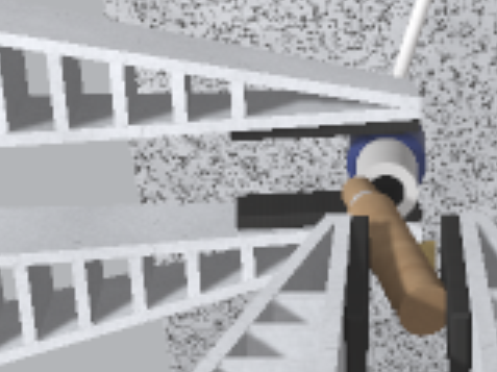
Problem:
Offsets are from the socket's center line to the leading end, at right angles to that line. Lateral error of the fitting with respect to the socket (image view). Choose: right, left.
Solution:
Left
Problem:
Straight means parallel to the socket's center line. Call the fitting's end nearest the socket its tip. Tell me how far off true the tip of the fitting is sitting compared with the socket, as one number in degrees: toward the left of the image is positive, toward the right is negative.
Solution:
13.5°
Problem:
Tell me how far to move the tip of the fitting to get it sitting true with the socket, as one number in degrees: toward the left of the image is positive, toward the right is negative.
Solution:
-13.5°
